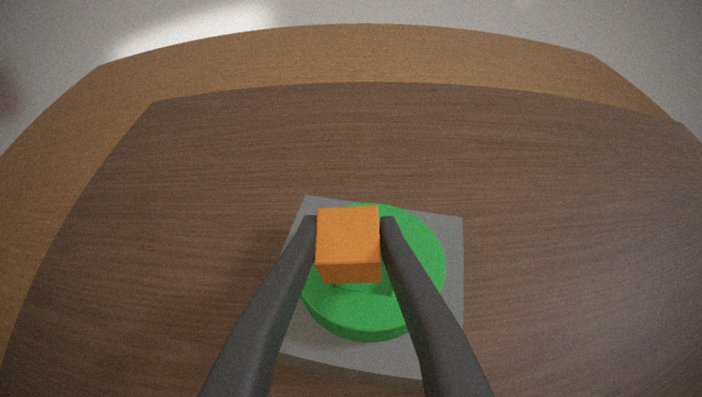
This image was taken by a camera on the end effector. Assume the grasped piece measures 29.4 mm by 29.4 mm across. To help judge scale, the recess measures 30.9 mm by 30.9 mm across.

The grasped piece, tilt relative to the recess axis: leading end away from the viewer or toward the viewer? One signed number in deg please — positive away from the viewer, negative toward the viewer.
11

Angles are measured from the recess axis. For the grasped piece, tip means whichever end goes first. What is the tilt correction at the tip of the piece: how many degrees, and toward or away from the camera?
11° toward the camera

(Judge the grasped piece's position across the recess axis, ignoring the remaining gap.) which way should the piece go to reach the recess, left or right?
right

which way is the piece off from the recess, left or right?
left

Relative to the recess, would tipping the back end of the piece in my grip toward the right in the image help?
Yes

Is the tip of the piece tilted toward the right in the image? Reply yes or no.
yes

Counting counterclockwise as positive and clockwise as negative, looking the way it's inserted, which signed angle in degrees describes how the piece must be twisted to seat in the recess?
-12°

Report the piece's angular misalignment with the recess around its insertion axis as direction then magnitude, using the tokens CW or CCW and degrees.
CCW 12

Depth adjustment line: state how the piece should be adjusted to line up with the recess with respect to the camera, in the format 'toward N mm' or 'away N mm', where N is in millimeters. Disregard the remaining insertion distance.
toward 1.4 mm
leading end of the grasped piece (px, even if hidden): [352, 258]
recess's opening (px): [366, 266]
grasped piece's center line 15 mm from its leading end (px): [350, 246]
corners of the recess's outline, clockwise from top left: [345, 240], [397, 248], [390, 295], [332, 285]
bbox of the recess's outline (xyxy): [332, 240, 397, 295]
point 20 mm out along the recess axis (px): [367, 245]
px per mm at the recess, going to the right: 1.8
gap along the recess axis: 5.6 mm
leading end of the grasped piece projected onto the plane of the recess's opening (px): [352, 263]
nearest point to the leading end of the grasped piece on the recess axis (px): [366, 260]
